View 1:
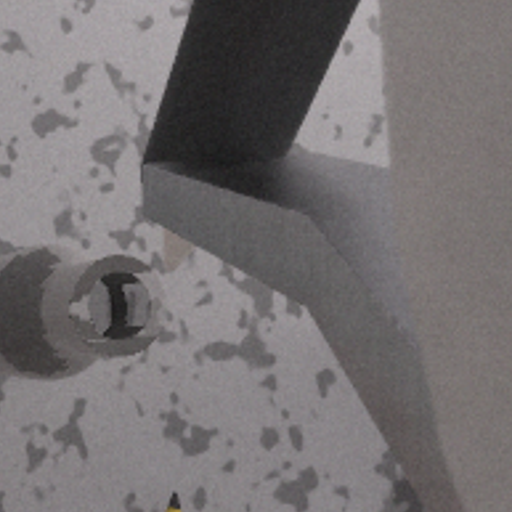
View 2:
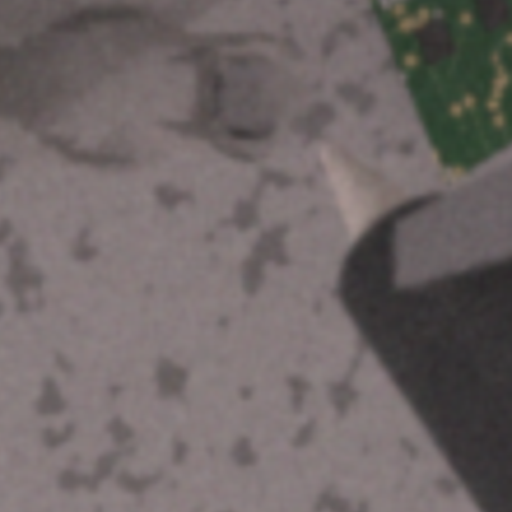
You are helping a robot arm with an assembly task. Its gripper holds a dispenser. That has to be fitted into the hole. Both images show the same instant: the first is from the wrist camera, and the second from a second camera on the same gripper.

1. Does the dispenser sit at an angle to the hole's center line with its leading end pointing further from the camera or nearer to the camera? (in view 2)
nearer

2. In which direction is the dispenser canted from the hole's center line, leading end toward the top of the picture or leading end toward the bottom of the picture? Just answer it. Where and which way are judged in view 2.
up
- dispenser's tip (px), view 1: [169, 265]
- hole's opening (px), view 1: [119, 305]
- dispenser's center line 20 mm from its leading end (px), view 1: [207, 169]
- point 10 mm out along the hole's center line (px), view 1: [142, 303]
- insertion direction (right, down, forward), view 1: [-0.30, 0.27, 0.91]
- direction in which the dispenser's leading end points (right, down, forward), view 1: [-0.18, 0.69, 0.70]
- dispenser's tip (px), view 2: [328, 148]
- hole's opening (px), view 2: [252, 97]
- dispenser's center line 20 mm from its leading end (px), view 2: [426, 277]
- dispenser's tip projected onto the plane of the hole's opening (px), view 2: [238, 136]
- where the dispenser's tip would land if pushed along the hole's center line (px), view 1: [124, 273]
